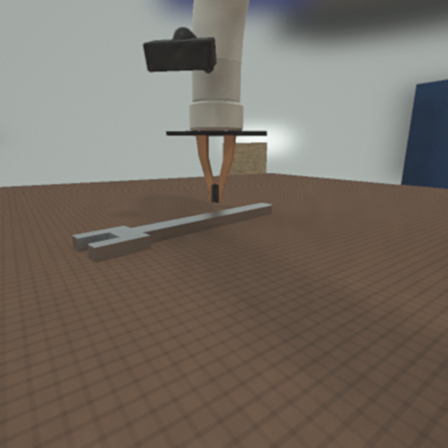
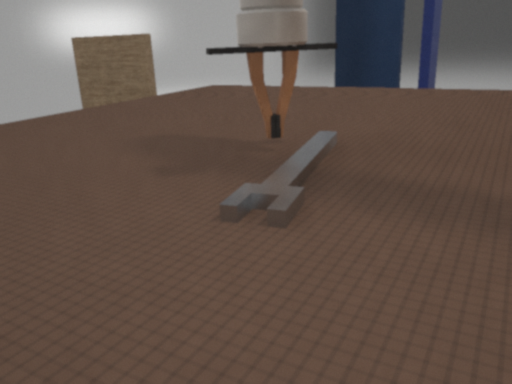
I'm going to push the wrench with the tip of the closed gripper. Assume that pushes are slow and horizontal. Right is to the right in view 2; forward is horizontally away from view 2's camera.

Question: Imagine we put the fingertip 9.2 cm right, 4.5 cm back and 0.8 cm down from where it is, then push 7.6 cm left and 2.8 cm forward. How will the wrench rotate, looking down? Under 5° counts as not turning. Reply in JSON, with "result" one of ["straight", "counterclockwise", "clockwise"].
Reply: {"result": "counterclockwise"}
